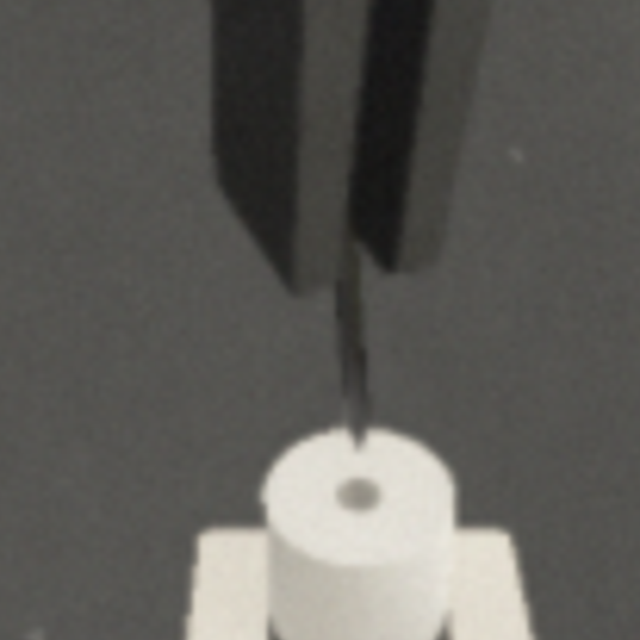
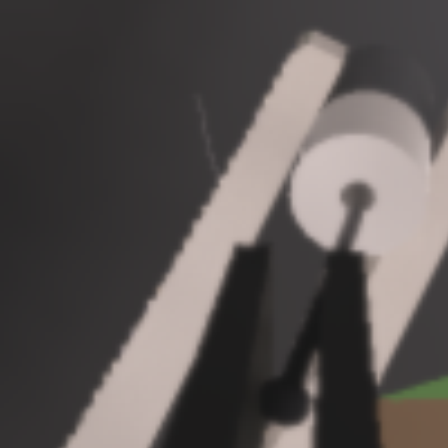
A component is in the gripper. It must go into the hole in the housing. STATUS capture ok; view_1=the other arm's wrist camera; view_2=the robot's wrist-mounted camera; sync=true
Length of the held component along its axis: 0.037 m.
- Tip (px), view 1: (359, 451)
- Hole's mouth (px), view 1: (359, 495)
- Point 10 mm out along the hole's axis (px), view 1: (362, 406)
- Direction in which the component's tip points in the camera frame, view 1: [0.08, 0.72, 0.69]
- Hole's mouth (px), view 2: (358, 197)
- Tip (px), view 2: (359, 204)
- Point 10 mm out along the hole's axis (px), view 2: (349, 238)
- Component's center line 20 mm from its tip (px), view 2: (323, 298)
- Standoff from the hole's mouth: 3.9 mm
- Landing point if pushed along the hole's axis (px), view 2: (362, 189)
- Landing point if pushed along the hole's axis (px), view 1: (358, 485)
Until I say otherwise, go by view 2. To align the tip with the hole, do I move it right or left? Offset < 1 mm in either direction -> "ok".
ok
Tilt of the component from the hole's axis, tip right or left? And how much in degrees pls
4° right
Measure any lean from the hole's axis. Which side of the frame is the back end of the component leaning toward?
Left
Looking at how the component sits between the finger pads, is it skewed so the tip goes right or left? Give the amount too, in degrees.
9° right
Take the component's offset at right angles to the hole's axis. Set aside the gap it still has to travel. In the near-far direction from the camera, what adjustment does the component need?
Move it farther from the camera.
